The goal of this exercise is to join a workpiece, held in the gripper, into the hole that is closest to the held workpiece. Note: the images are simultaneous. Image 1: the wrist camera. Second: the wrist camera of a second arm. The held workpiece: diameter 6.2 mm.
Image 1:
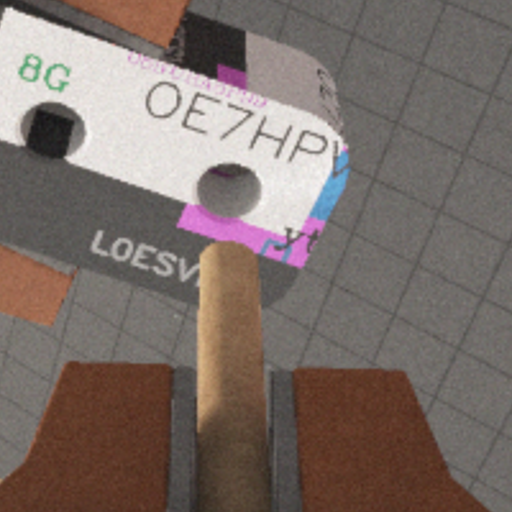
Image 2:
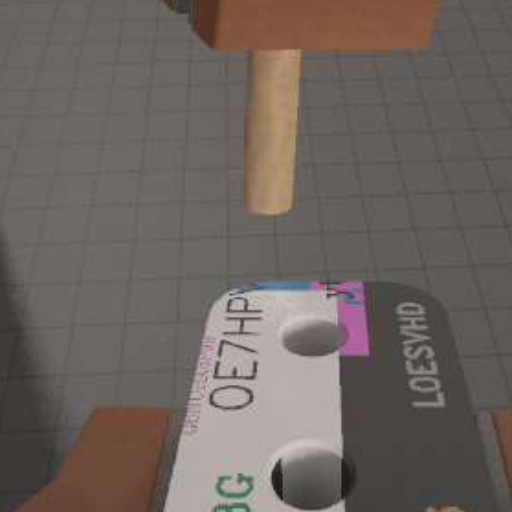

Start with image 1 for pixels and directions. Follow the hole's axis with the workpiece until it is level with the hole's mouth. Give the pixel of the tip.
(228, 155)

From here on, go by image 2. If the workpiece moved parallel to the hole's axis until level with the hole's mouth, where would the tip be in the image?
(272, 344)

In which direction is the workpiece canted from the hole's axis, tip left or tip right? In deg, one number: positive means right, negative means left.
-5

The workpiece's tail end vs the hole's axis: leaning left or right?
Right

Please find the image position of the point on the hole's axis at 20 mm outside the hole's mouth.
(309, 197)

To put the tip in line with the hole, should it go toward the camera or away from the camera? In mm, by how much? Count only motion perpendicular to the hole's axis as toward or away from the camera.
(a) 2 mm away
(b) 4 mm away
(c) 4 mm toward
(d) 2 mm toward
a

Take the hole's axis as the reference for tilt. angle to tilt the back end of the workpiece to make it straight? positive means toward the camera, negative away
+2°

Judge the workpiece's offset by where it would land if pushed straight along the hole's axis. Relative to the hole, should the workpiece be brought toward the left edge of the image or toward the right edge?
It should be brought toward the right edge.

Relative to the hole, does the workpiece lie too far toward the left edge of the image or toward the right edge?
It lies too far toward the left edge.

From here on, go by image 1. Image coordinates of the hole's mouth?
(229, 193)

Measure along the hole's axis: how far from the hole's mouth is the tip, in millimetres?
20 mm

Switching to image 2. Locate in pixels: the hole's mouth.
(312, 333)

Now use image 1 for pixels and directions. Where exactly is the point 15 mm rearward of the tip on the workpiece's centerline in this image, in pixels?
(231, 378)

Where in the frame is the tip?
(228, 262)

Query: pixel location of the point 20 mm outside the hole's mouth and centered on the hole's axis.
(230, 303)

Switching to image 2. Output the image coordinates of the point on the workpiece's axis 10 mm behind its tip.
(270, 126)

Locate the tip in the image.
(266, 203)
